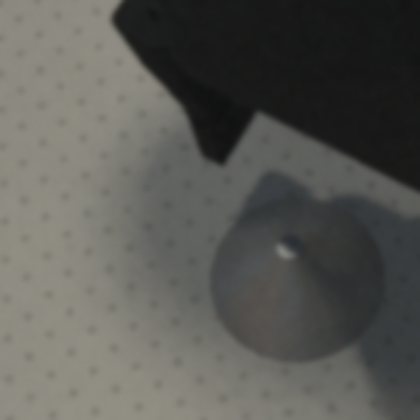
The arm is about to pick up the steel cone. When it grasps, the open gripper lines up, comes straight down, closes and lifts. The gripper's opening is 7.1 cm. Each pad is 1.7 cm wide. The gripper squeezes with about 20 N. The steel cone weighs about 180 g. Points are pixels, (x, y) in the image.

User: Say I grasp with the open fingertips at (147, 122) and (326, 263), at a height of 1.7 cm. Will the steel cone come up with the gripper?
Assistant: No.
